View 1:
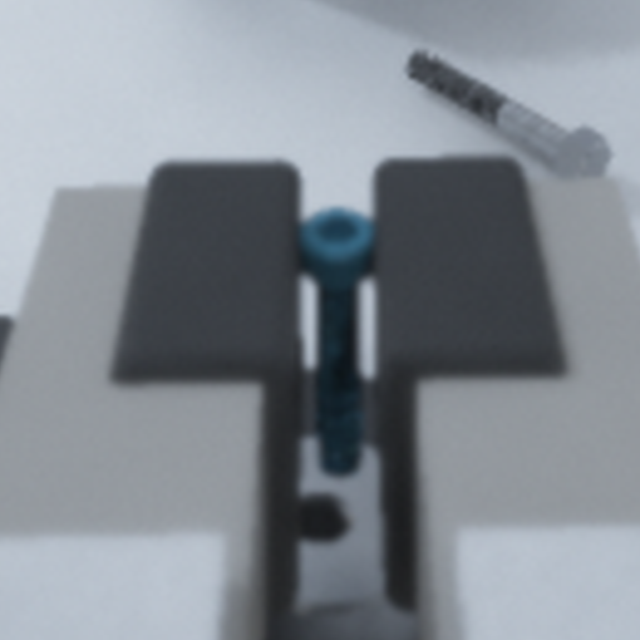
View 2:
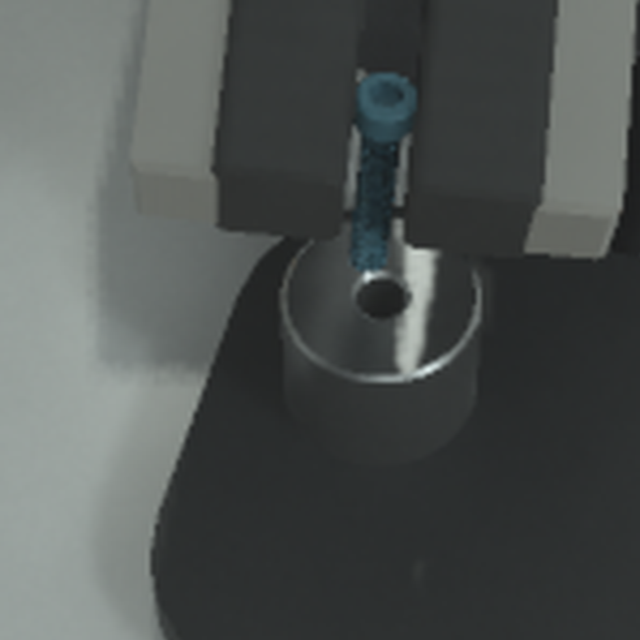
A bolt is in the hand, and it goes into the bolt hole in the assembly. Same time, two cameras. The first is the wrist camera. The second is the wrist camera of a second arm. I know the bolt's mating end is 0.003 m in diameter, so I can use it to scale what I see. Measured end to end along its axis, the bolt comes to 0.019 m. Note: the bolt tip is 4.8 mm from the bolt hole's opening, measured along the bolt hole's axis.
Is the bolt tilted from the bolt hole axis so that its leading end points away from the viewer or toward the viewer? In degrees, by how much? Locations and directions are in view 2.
3 deg toward
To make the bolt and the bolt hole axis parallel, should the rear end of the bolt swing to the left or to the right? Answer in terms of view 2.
Left
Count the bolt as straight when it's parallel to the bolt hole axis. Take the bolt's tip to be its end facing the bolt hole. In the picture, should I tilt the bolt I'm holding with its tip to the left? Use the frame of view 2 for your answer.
No
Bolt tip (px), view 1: (340, 462)
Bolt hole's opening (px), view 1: (319, 517)
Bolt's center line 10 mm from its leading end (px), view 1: (338, 345)
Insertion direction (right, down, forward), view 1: [-0.06, 0.90, 0.44]
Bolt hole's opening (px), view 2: (381, 295)
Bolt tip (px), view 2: (367, 258)
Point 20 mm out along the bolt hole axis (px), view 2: (382, 142)
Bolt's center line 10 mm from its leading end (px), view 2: (377, 175)
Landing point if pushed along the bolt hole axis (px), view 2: (367, 293)
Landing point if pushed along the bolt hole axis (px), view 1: (335, 519)
